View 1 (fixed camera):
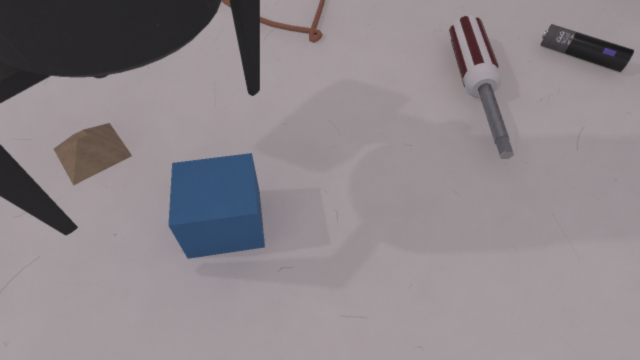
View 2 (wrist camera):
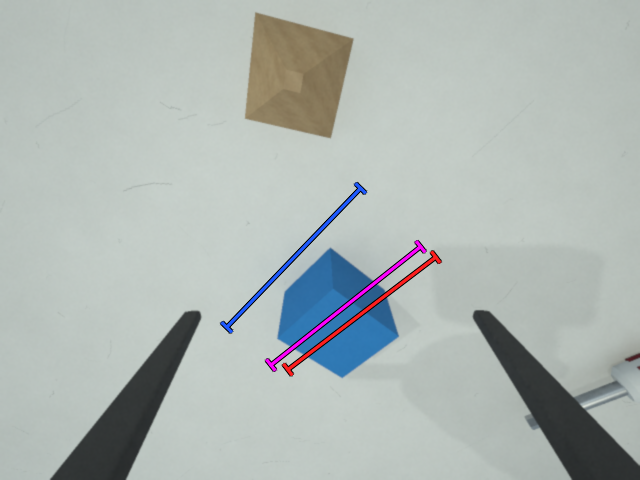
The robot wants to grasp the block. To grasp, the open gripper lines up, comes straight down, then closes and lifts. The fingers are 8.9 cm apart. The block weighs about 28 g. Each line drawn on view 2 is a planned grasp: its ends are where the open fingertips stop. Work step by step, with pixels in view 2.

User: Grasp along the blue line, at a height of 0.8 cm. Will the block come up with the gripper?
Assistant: Open fingertips: (226, 327) and (360, 188)
Way in: clear.
Between the pads: nothing. They close 0.9 cm to the side of it.
Answer: No.
